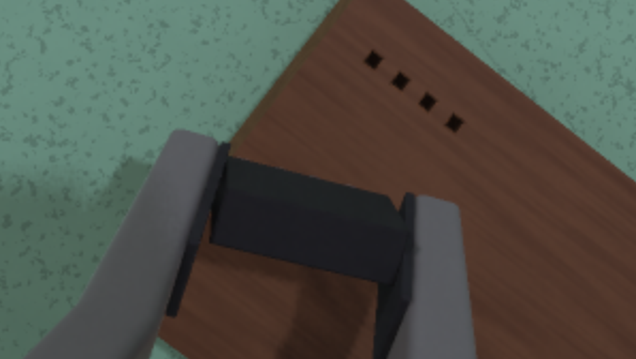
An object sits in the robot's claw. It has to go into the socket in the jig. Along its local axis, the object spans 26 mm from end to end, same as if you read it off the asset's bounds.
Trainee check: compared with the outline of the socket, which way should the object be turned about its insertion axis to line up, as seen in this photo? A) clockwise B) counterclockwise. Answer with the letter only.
A
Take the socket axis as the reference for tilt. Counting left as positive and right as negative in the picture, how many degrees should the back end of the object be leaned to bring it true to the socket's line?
2°
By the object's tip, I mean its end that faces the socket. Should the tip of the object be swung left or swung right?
It should be swung right.
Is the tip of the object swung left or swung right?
It's swung left.
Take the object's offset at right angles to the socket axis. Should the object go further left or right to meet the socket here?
right
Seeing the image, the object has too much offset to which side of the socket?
The left
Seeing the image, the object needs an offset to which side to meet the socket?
The right
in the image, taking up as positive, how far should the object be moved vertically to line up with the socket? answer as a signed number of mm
+10.1 mm
